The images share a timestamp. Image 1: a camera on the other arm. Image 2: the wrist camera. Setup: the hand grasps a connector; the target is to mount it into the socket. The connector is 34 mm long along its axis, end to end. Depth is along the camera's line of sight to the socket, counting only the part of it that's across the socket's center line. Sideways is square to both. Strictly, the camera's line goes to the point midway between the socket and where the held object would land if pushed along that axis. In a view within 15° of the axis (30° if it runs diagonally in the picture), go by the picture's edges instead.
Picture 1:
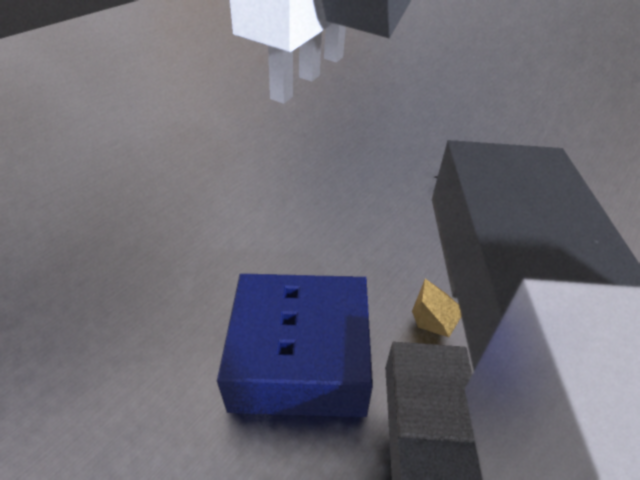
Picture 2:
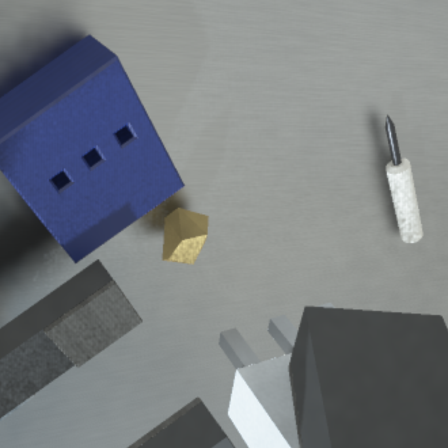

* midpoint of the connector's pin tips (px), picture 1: [309, 76]
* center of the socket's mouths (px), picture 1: [289, 318]
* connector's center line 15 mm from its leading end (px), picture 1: [311, 9]
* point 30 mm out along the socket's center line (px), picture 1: [284, 262]
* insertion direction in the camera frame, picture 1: [-0.01, 0.72, 0.69]
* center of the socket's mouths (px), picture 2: [93, 158]
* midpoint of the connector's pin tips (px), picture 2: [275, 322]
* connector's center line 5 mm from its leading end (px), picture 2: [288, 337]
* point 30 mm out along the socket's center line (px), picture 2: [130, 202]
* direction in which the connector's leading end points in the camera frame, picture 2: [-0.39, -0.64, 0.66]
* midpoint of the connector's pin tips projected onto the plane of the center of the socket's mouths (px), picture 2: [126, 162]
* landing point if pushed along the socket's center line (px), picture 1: [311, 300]

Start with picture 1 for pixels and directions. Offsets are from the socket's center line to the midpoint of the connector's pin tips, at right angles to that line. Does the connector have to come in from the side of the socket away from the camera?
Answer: Yes

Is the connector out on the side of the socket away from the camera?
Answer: Yes

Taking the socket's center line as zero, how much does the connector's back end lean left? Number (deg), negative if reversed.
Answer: -2

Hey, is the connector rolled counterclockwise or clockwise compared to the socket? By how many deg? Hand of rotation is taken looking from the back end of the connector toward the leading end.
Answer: clockwise, 28 degrees

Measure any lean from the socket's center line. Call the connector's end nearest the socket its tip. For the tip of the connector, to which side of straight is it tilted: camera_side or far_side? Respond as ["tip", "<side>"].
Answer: ["tip", "far_side"]

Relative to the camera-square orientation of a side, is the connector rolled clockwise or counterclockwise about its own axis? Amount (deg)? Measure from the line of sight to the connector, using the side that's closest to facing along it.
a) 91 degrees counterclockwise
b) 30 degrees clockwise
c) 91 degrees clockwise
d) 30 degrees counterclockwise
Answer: b

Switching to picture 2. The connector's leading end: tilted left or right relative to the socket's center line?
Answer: right
